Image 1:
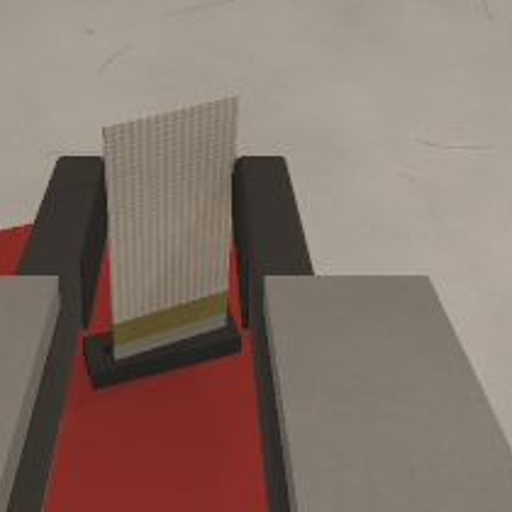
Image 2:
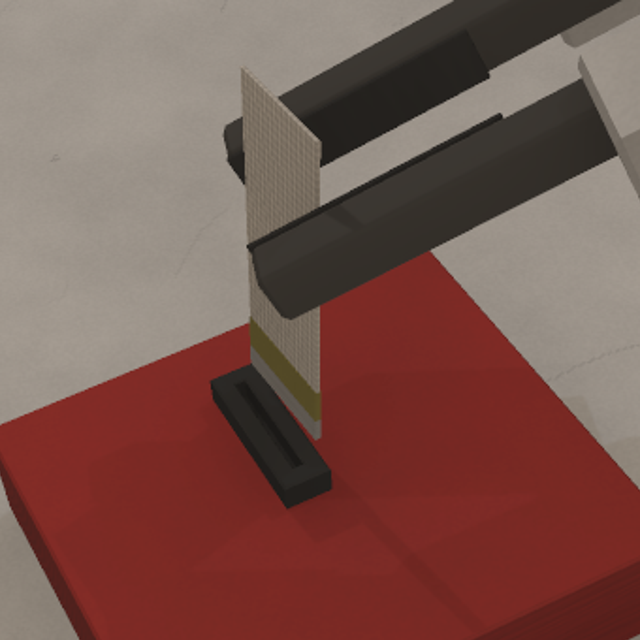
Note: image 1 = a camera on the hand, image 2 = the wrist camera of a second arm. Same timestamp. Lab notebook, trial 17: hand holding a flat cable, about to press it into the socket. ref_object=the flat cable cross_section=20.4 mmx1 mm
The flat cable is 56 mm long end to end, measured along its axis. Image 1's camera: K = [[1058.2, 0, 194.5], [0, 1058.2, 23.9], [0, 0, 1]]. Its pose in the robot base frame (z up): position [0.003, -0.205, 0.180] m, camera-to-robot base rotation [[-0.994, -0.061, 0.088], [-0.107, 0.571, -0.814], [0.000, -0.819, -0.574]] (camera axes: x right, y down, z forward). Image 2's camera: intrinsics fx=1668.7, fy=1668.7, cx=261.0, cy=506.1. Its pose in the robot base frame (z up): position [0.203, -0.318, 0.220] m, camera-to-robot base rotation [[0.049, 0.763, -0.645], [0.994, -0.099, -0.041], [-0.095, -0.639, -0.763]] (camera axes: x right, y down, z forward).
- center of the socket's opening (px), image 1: [161, 335]
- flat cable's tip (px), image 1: [170, 340]
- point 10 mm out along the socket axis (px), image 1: [160, 297]
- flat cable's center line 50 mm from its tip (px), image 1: [172, 138]
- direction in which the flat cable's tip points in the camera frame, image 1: [-0.02, 0.77, 0.63]
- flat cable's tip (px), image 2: [285, 399]
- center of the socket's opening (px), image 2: [268, 422]
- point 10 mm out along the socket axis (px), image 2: [262, 378]
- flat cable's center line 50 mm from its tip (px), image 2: [280, 137]
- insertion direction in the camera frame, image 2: [0.09, 0.64, 0.76]
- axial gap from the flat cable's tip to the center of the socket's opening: 2.7 mm
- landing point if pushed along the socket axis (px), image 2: [286, 411]
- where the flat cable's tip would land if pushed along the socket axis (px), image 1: [170, 350]

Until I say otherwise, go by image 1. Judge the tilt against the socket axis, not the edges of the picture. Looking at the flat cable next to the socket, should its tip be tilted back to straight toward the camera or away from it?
Its tip should be tilted back toward the camera.

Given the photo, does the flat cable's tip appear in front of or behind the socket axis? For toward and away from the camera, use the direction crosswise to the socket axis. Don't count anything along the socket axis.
in front

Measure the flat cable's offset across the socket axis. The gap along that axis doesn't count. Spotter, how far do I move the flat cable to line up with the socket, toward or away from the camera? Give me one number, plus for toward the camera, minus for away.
-3.3 mm

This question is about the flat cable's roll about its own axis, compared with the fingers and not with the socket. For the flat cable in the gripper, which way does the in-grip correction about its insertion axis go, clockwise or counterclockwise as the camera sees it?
clockwise

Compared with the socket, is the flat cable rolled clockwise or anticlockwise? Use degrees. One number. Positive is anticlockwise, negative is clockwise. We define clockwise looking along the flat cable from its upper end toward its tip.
4

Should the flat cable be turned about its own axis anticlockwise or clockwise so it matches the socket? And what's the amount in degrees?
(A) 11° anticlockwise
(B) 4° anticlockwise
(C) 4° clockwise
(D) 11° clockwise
C

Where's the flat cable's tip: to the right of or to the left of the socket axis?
right

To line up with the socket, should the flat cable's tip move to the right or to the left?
left

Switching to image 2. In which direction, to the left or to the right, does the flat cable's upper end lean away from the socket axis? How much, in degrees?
right, 4°

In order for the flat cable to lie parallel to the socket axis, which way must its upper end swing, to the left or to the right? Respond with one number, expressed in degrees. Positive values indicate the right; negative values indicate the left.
-4

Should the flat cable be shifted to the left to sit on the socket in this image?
Yes

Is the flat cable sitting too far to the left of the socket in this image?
No
